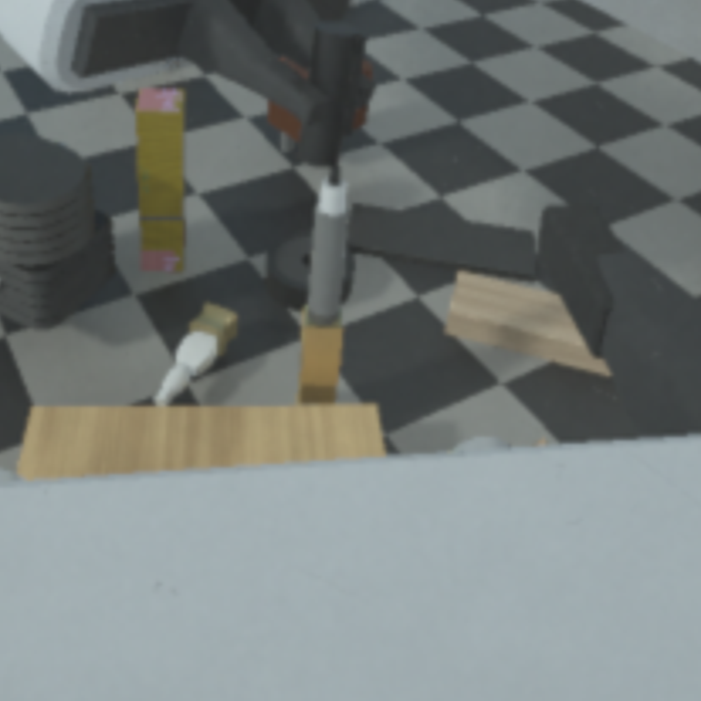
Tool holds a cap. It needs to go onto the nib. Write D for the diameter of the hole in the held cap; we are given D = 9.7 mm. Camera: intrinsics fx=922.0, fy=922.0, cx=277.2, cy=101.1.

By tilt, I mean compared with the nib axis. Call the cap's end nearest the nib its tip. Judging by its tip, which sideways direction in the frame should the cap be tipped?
Right

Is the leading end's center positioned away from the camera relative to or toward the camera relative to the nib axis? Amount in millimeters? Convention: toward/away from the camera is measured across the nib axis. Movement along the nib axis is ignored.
Hard to tell from this view: somewhere between 23.0 mm toward and 13.0 mm toward. I'd look again from closer, or from another side.
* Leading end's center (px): (318, 159)
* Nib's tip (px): (335, 166)
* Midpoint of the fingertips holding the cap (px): (343, 105)
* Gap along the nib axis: 12.0 mm
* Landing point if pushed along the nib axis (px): (315, 195)
